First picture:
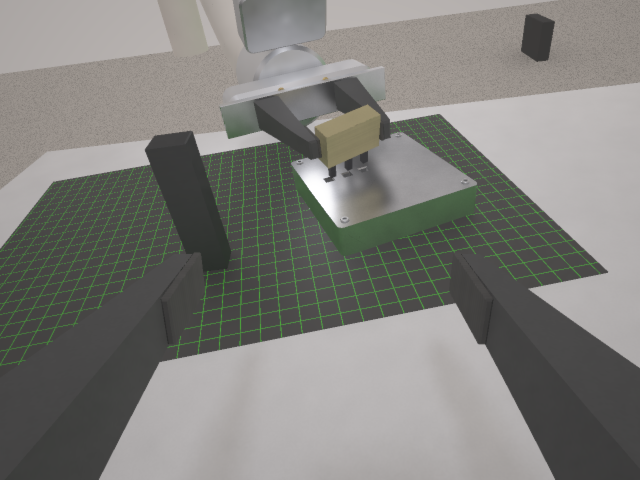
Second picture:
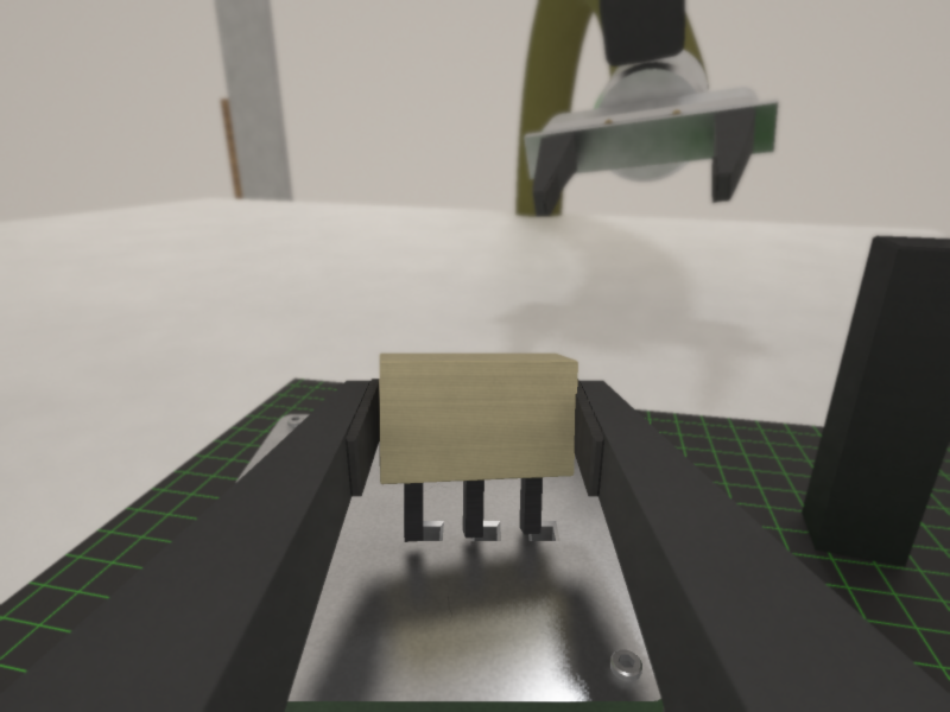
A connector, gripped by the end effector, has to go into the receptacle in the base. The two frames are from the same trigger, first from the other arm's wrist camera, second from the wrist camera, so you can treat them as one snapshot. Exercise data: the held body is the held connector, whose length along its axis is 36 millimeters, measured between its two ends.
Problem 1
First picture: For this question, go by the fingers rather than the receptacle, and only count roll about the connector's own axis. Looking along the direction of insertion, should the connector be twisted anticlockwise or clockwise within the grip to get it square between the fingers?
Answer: clockwise
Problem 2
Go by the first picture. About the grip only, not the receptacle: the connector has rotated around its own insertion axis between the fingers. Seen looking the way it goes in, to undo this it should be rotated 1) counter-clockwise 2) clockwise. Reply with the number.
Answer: 2
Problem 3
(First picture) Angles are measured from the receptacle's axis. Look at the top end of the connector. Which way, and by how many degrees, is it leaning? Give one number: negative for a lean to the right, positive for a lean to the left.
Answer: -4°
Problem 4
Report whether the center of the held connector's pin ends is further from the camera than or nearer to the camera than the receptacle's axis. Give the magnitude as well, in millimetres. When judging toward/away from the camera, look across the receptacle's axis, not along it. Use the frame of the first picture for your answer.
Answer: Further, 4.1 mm
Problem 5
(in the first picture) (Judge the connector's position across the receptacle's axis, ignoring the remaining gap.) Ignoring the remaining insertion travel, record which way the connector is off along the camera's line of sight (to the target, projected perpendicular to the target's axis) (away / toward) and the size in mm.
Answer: Away, 4.1 mm
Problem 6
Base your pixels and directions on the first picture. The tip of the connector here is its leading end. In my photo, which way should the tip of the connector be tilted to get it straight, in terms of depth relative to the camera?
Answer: Toward the camera
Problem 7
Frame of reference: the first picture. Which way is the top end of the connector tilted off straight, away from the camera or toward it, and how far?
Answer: Toward the camera, 14 degrees
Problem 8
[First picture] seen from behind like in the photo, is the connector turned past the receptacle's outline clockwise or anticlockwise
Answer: anticlockwise
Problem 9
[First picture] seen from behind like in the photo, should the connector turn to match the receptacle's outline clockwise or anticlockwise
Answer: clockwise
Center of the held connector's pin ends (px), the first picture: [348, 168]
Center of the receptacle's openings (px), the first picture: [346, 174]
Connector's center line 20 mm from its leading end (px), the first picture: [348, 143]
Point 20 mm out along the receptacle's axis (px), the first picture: [343, 145]
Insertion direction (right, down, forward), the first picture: [0.12, 0.80, 0.58]
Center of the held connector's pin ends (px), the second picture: [472, 533]
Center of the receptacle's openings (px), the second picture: [485, 530]
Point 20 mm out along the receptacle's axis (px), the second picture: [486, 447]
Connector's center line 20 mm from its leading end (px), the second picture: [474, 437]
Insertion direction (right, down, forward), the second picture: [0.00, 0.93, 0.36]
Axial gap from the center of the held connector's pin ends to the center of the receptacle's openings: 1.9 mm
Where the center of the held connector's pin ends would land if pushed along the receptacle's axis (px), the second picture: [472, 541]
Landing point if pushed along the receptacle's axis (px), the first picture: [348, 171]
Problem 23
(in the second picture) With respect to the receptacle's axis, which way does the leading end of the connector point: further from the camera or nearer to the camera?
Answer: Nearer
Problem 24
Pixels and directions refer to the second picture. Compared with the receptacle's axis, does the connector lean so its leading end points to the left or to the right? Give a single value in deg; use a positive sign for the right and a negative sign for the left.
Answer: -1
